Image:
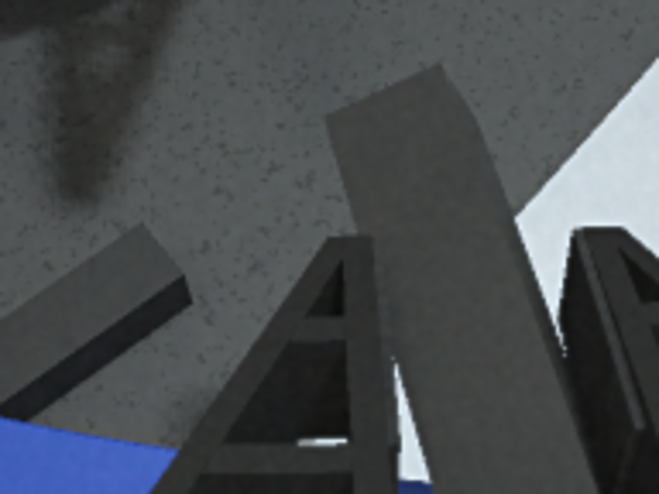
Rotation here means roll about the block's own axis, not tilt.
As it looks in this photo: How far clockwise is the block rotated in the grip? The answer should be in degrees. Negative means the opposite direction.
-24

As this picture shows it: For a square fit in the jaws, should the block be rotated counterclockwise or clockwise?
Clockwise

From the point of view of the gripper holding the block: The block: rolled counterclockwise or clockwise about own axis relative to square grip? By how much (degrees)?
Counterclockwise, 24°

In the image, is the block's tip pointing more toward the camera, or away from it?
Away
